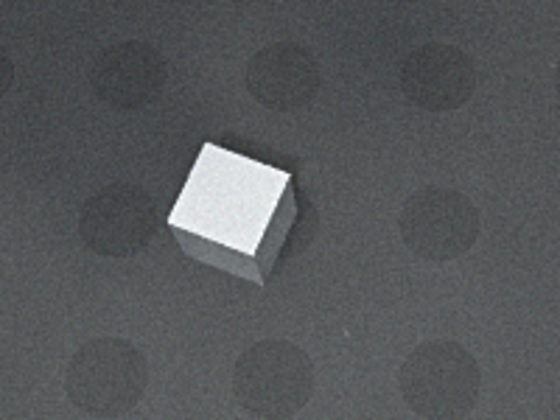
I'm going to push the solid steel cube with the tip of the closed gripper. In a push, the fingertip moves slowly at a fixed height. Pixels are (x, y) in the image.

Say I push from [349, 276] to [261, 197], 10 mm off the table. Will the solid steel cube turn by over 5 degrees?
Yes.
